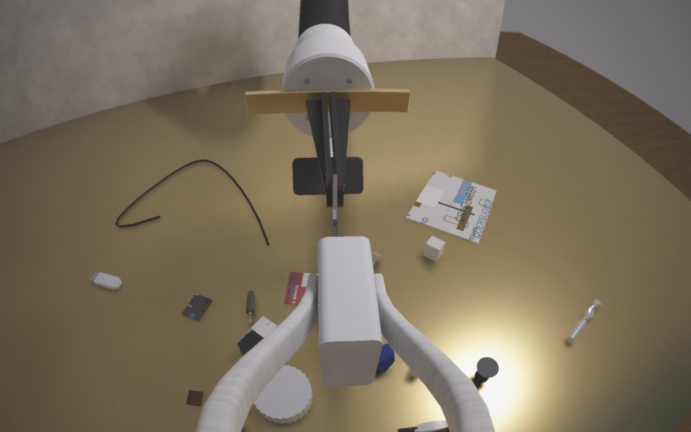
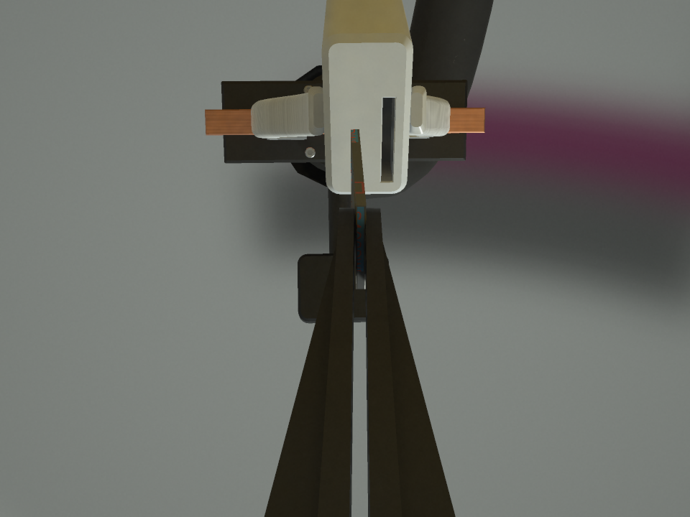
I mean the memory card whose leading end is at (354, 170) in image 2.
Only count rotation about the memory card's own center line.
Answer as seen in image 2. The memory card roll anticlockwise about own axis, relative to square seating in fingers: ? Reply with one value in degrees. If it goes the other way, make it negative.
0
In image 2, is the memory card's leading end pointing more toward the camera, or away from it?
Away
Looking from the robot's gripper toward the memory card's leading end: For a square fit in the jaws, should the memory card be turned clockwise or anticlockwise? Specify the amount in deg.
0°
